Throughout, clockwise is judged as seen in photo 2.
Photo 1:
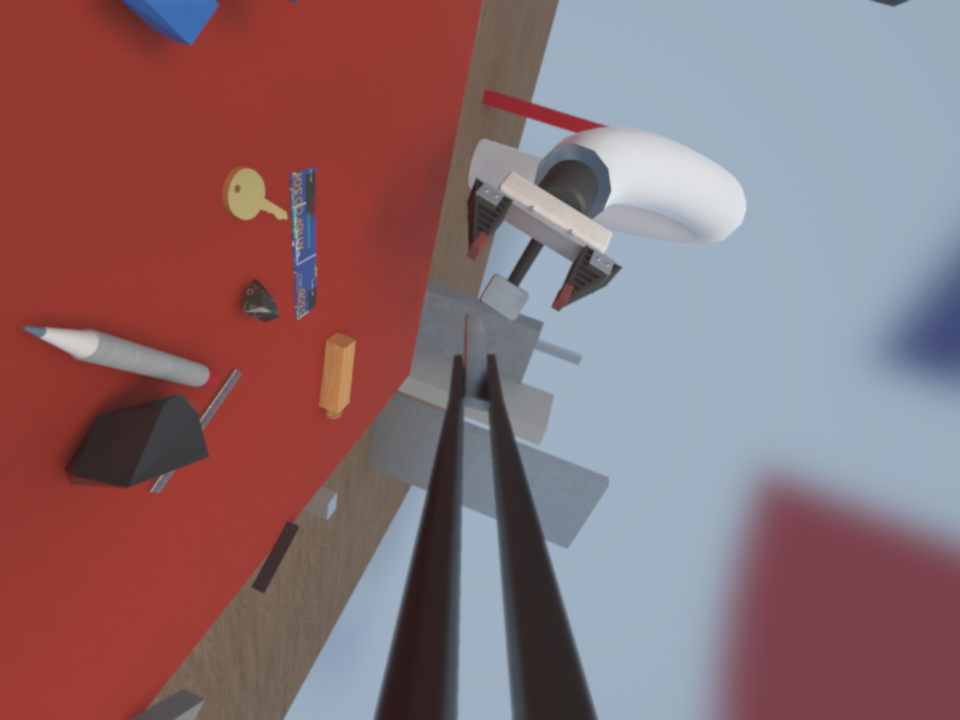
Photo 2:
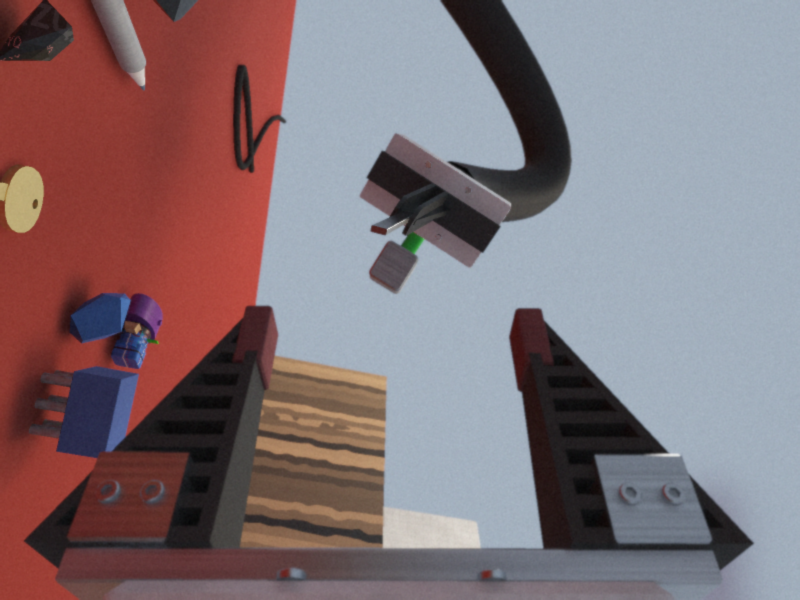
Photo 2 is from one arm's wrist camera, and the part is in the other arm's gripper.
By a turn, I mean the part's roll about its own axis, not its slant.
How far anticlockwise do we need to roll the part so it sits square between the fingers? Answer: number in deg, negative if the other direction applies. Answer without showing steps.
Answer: -18
